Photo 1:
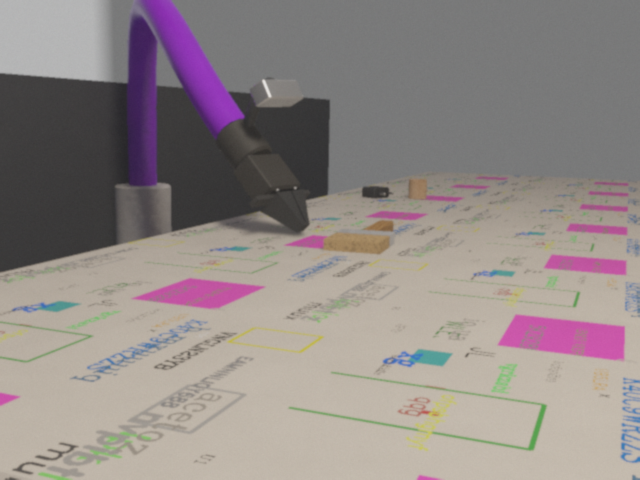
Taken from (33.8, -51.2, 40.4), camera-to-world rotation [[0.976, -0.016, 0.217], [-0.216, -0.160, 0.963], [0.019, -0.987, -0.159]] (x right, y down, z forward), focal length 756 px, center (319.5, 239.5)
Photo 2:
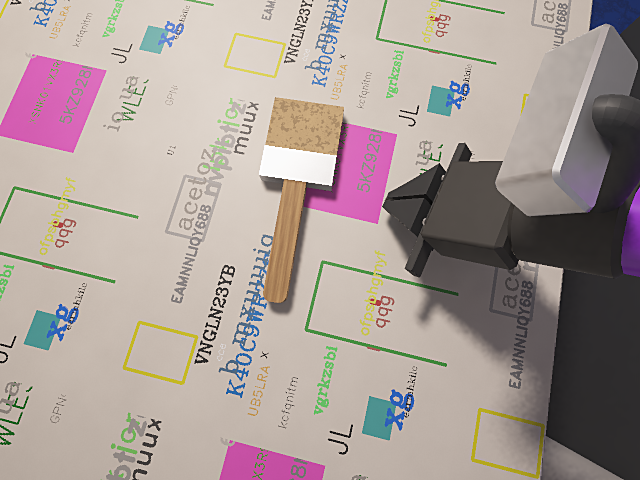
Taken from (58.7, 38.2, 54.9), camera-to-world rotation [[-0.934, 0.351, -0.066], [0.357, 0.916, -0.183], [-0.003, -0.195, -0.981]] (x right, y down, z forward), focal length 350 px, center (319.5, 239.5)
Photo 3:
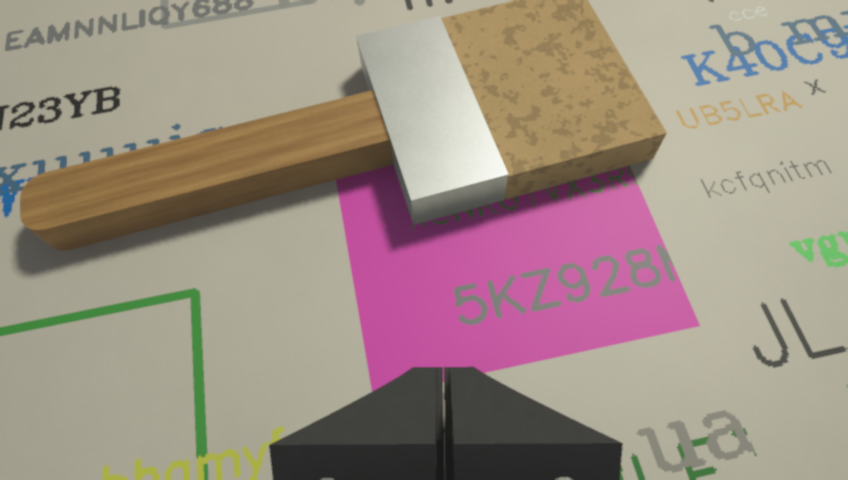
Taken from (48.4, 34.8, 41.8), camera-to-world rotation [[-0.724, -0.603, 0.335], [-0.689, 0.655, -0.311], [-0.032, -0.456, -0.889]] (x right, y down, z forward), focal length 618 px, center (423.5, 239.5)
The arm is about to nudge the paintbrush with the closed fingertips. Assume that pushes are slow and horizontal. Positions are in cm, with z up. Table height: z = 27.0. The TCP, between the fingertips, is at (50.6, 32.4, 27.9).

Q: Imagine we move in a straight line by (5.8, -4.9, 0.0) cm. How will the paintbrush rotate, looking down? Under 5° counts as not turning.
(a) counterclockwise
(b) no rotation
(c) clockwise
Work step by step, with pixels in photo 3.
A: The push goes from (443, 391) to (410, 121).
In photo 3, it goes mostly up.
The center of mass is at (406, 121). Projected to the push's height, it's at (405, 115).
The push's line passes through the center of mass.
Pushing up, through the center of mass, slides it with almost no turn.
Answer: b

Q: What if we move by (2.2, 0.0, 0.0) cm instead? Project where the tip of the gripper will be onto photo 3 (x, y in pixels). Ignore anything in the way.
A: (375, 327)
